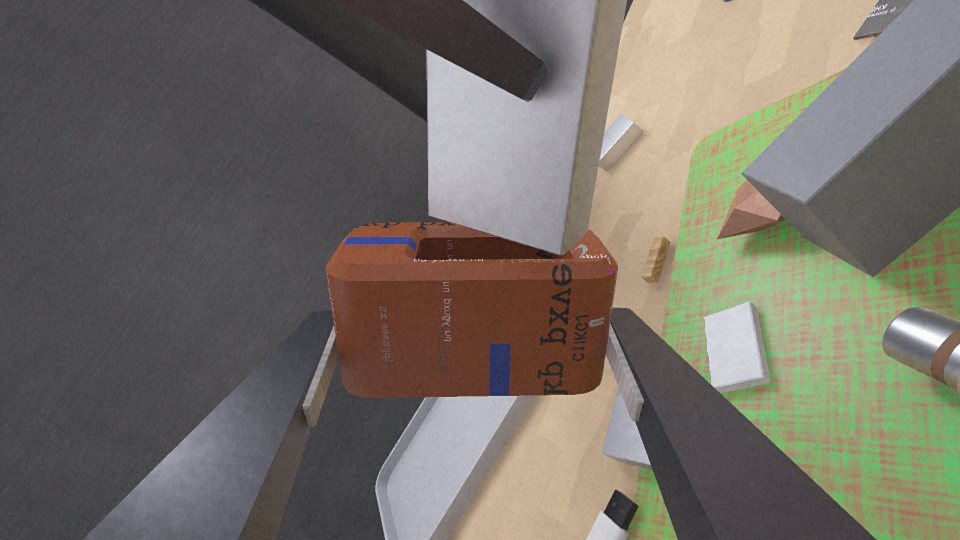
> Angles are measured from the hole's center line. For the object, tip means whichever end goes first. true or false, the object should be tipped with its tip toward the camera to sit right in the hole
true

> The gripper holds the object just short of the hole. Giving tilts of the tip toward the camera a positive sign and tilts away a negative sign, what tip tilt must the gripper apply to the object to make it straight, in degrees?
+4.3°

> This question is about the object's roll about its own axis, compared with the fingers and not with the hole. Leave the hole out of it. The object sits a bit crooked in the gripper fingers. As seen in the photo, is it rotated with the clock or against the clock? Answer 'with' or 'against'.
with

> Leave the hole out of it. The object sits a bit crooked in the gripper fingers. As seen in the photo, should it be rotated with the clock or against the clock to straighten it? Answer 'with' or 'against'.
against

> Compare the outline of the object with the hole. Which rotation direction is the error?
Clockwise

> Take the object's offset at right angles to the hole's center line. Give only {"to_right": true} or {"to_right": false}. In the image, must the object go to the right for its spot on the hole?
{"to_right": false}

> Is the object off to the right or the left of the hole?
It's off to the right.

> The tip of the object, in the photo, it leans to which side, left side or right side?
left

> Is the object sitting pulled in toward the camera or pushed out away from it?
Pulled in toward the camera, 4.4 mm.
